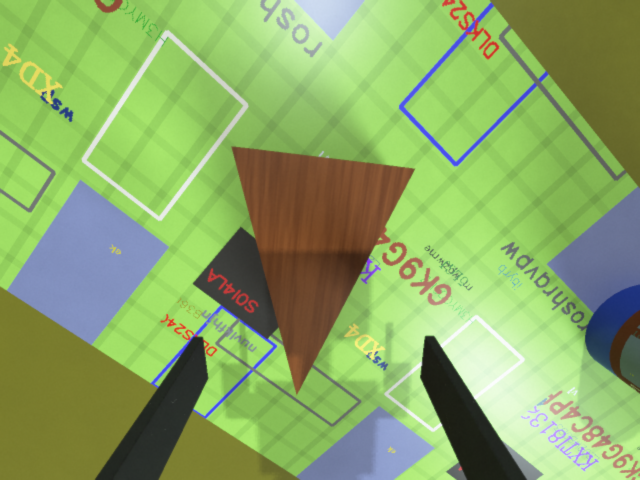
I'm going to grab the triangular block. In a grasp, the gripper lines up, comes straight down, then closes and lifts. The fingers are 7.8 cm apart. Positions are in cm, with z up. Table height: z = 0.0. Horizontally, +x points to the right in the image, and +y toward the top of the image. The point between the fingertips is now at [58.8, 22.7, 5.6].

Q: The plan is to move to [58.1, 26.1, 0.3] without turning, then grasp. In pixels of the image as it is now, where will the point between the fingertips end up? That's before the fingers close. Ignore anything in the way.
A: [302, 231]

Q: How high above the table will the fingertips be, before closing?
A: 0.3 cm

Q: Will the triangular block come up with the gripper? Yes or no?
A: Yes

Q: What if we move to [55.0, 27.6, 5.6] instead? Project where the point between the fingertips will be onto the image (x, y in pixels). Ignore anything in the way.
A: [193, 225]

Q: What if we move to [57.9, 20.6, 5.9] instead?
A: [291, 409]

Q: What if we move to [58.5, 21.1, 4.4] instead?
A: [308, 370]

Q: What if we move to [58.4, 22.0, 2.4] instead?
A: [306, 325]

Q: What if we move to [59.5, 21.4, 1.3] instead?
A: [329, 324]

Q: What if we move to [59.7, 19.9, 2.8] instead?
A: [335, 368]

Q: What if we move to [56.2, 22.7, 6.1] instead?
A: [238, 366]
